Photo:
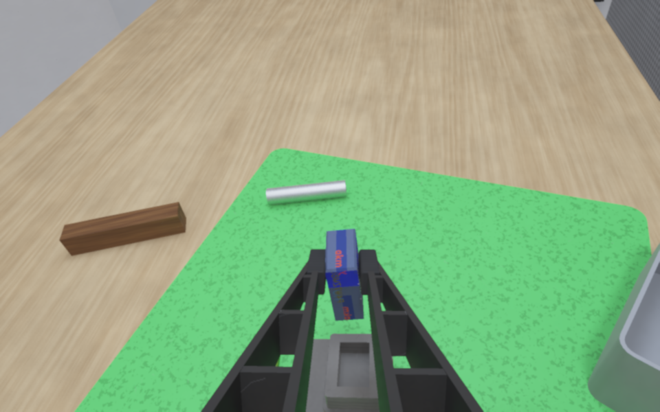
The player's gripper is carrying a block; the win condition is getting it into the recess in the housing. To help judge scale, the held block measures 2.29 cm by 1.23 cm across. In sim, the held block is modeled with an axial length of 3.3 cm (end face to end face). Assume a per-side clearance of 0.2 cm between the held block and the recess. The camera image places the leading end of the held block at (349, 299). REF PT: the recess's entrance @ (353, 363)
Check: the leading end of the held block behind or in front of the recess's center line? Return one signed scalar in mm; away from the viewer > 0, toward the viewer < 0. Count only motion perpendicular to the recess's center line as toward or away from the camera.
-7
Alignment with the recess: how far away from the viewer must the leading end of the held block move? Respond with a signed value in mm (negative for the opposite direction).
7
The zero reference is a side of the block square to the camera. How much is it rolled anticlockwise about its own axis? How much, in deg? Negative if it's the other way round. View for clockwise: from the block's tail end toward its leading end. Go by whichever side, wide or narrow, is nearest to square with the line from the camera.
-6.8
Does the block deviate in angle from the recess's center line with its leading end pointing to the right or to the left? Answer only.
right
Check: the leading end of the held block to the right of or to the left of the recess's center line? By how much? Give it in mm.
right, 1 mm
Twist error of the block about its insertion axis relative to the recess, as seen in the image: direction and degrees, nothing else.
counterclockwise 3.3°
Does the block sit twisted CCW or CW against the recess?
It sits twisted 3.3° CCW.
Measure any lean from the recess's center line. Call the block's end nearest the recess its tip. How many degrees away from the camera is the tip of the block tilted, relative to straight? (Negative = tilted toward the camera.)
4.5°
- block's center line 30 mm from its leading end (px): (341, 252)
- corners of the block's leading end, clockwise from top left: (337, 281), (360, 280), (362, 318), (337, 320)
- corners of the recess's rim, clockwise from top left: (340, 342), (369, 342), (369, 387), (336, 386)
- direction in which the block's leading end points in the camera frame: [0.13, 0.76, 0.63]
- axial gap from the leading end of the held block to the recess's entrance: 56 mm
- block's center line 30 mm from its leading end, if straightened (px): (344, 248)
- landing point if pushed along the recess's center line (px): (356, 374)
